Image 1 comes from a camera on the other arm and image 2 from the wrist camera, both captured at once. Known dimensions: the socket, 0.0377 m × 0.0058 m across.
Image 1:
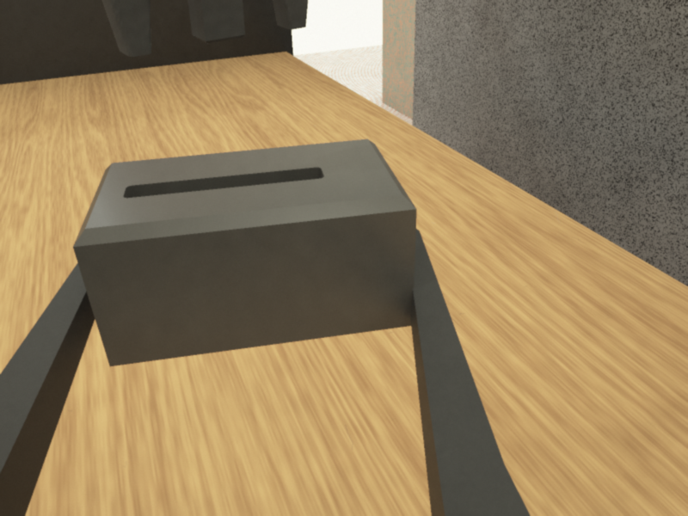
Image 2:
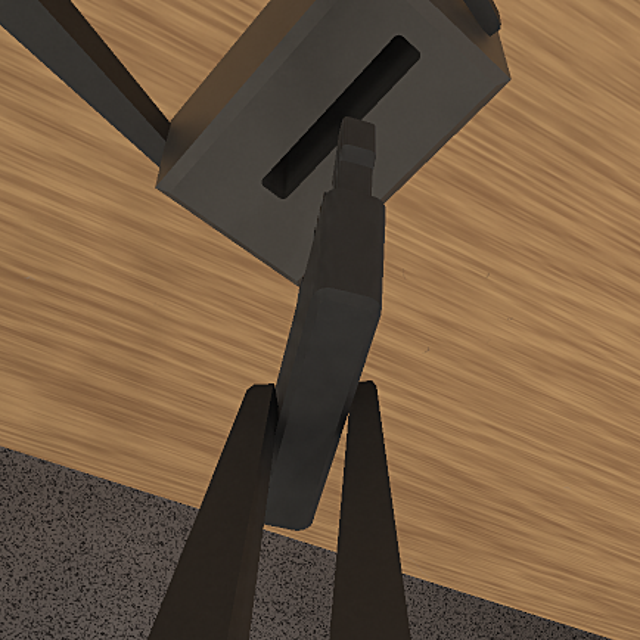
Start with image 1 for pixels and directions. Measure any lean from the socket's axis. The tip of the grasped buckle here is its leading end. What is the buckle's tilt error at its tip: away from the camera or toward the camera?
The tip is off by 3° away from the camera.

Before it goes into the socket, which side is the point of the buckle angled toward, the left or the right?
It's angled toward the left.

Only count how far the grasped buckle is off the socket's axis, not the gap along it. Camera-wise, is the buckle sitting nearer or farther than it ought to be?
farther

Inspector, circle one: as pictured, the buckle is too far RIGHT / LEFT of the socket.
Right

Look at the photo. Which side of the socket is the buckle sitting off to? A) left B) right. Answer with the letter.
B
